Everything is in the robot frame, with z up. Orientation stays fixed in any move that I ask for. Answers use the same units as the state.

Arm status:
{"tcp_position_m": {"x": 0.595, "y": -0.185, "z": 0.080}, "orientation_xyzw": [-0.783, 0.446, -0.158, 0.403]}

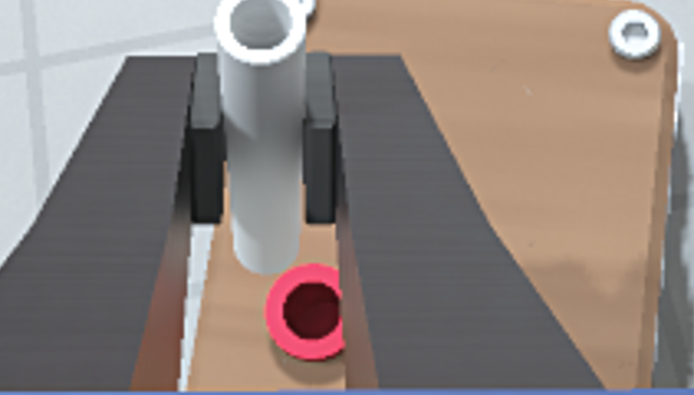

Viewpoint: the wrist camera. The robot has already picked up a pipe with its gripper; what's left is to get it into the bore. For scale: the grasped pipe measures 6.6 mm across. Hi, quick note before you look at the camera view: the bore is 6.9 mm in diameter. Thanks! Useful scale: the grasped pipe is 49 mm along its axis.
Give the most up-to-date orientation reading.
[-0.783, 0.446, -0.158, 0.403]
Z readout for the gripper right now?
0.080 m
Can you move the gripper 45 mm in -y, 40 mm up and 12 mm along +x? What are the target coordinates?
{"x": 0.607, "y": -0.230, "z": 0.120}
